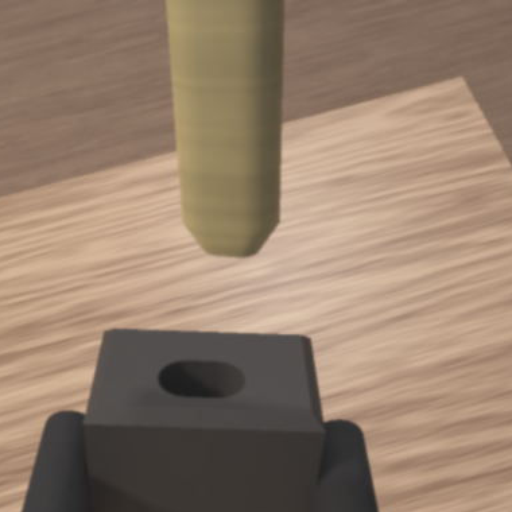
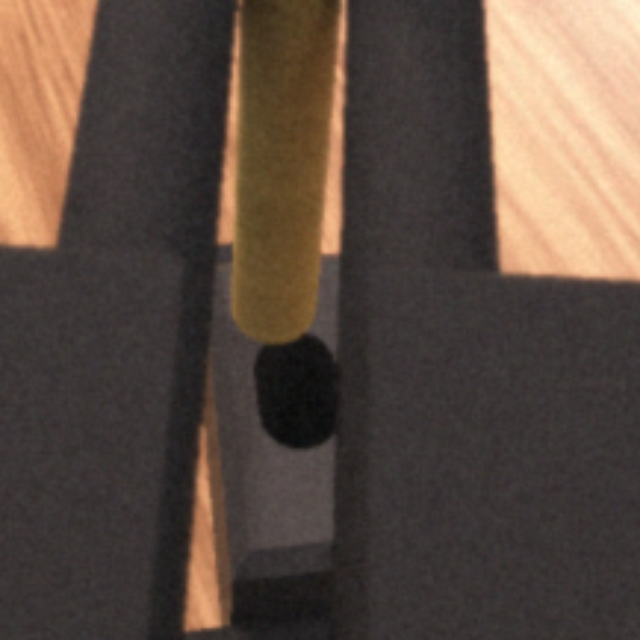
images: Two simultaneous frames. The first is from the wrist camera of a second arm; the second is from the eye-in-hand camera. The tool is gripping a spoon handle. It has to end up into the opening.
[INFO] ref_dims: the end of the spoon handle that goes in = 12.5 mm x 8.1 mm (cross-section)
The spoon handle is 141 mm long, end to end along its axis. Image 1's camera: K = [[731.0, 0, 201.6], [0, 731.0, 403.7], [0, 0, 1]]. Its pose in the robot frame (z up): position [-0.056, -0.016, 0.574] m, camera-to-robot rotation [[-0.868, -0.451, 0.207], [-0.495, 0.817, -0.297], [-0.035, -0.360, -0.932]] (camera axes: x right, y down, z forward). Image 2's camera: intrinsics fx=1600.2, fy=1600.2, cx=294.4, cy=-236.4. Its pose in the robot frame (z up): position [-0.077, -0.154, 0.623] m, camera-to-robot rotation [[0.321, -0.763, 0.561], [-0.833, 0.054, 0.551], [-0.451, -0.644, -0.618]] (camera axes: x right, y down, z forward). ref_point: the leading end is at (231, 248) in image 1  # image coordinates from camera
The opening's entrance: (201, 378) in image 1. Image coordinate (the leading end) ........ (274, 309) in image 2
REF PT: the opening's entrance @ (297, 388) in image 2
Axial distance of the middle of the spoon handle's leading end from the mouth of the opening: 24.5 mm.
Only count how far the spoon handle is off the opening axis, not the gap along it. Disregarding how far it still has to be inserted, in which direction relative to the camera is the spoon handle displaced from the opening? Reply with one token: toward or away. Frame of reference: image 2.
toward
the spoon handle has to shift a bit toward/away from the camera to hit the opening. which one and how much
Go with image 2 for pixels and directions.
away, 4.0 mm
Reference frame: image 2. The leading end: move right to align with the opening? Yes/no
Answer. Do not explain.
yes
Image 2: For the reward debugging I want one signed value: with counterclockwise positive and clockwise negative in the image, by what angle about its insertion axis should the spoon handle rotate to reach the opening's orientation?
12°
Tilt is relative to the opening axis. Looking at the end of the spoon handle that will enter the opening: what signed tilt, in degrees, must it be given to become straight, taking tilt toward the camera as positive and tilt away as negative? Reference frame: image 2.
-4°
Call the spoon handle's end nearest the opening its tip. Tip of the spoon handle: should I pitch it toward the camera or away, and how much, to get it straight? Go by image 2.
Away, 4°
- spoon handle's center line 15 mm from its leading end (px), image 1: (228, 131)
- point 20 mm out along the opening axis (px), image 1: (205, 264)
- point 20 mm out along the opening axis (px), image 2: (304, 297)
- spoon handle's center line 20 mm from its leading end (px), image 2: (281, 183)
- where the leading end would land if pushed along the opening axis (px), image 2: (268, 422)
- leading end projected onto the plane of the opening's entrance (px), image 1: (223, 394)
